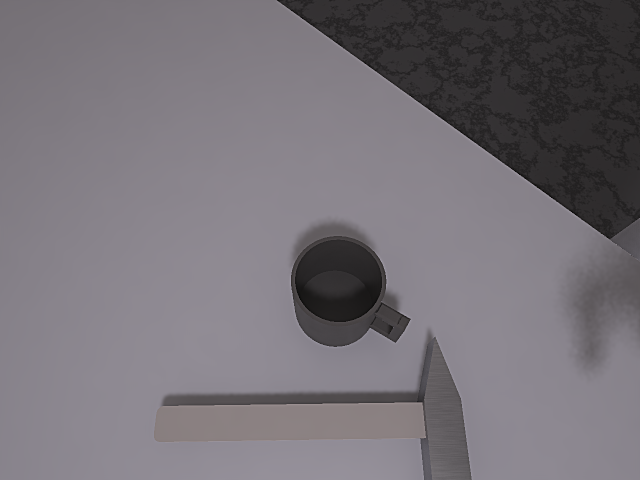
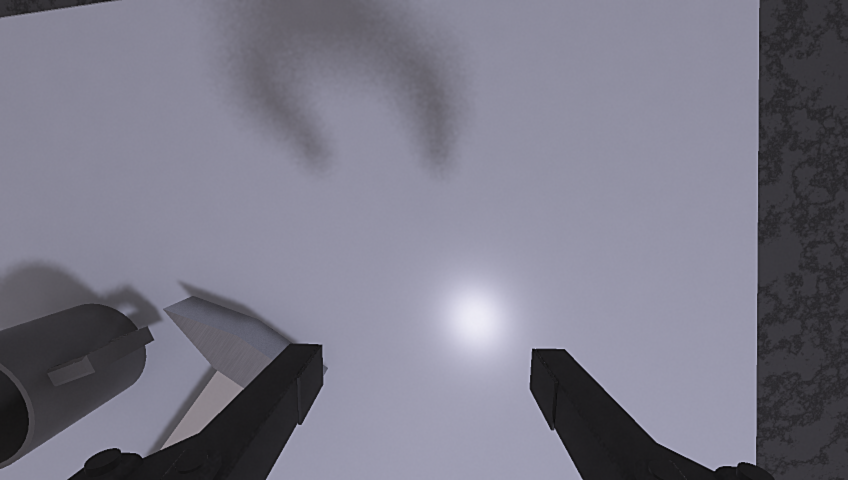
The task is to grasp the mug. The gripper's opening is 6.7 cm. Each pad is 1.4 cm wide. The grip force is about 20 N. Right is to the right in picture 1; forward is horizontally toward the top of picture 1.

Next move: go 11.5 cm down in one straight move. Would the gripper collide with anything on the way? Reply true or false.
false
